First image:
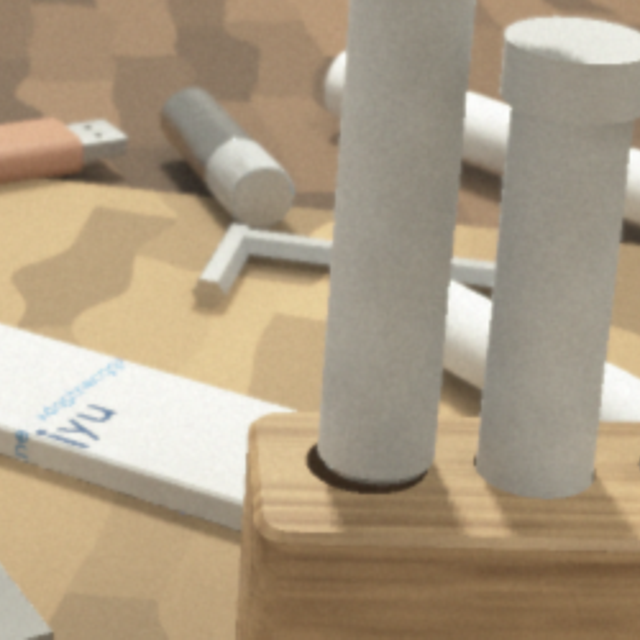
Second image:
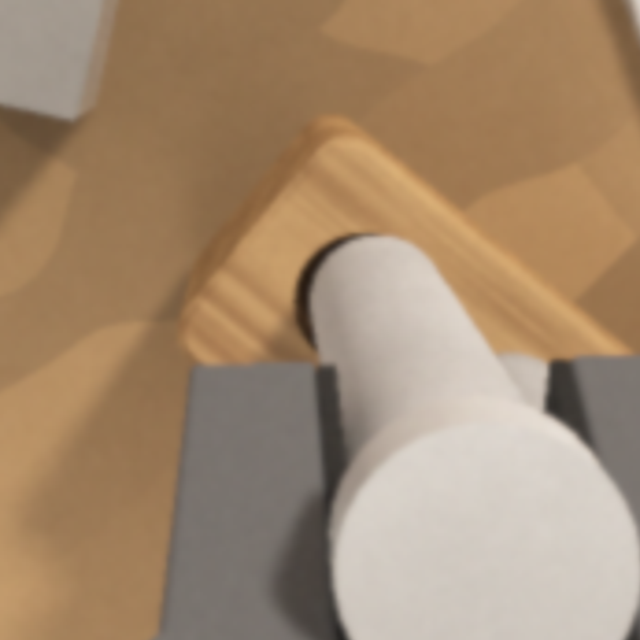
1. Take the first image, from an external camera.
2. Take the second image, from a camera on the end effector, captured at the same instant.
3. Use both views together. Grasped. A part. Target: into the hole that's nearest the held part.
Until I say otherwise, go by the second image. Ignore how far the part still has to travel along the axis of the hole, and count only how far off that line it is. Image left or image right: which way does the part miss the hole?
Image right
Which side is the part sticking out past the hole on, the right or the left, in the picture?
right
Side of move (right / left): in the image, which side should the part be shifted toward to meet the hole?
Left
